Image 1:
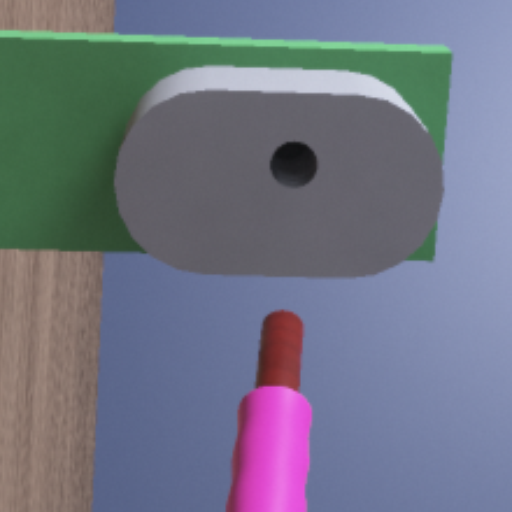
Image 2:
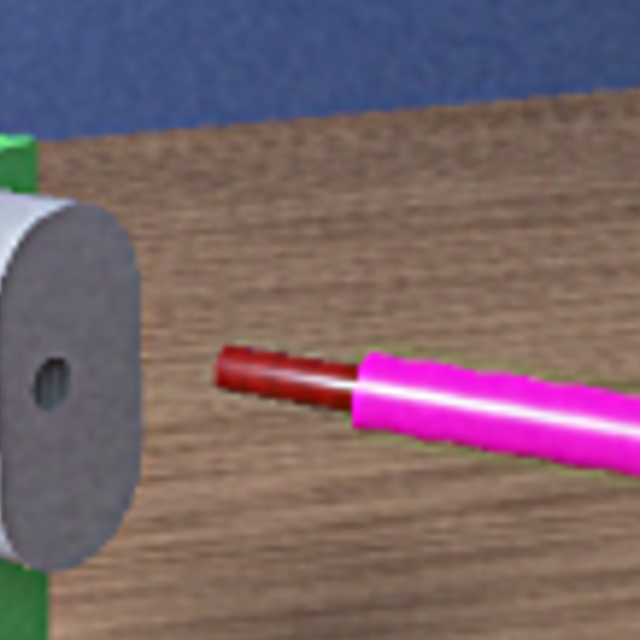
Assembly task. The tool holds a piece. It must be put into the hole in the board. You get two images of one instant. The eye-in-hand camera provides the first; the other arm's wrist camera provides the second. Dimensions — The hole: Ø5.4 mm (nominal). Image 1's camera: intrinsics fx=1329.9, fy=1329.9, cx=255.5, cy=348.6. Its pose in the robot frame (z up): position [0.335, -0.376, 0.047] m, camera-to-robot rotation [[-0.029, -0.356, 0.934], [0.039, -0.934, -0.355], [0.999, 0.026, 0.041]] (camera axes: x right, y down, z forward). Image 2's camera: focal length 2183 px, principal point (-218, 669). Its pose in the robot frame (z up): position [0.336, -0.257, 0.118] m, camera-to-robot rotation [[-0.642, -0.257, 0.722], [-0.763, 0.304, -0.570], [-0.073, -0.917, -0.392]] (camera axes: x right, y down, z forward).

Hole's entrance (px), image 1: (293, 164)
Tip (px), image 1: (282, 325)
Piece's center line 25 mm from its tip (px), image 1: (268, 484)
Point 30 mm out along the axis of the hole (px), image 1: (311, 238)
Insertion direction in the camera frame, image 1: [-0.03, -0.36, 0.93]
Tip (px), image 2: (222, 367)
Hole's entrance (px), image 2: (52, 384)
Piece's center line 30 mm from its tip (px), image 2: (522, 417)
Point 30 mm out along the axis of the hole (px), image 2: (296, 438)
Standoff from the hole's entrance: 7.8 mm
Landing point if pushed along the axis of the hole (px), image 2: (163, 355)
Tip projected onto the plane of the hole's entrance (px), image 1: (279, 303)
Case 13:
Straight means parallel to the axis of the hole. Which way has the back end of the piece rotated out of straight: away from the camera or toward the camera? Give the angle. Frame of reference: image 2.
Away from the camera, 20°
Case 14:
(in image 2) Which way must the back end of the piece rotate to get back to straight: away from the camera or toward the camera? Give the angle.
Toward the camera, 20°
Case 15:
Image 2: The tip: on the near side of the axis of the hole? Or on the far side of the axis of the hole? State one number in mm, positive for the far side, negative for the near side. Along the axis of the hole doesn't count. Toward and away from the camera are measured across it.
+15.9
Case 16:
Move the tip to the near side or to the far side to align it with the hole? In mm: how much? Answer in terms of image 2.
Near side, 15.9 mm
